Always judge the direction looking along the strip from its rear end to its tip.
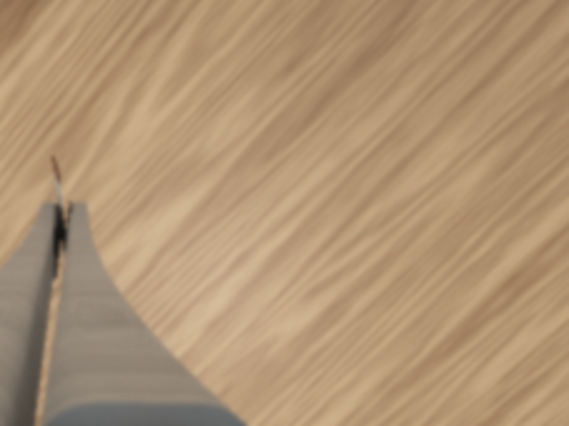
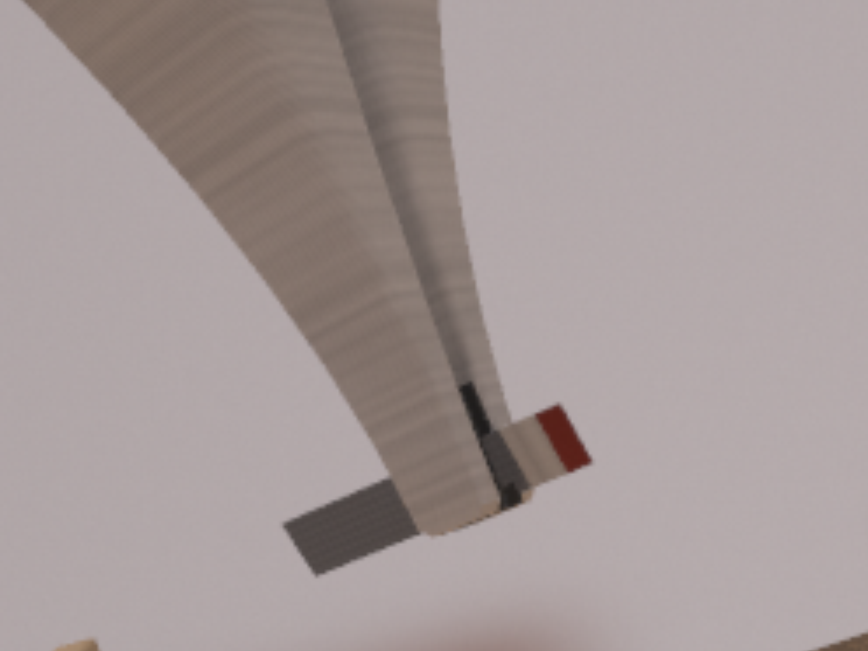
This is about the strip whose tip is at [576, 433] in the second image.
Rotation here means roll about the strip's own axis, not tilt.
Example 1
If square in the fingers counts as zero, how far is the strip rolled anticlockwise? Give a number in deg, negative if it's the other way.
-12.9
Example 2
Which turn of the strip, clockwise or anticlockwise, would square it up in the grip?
anticlockwise
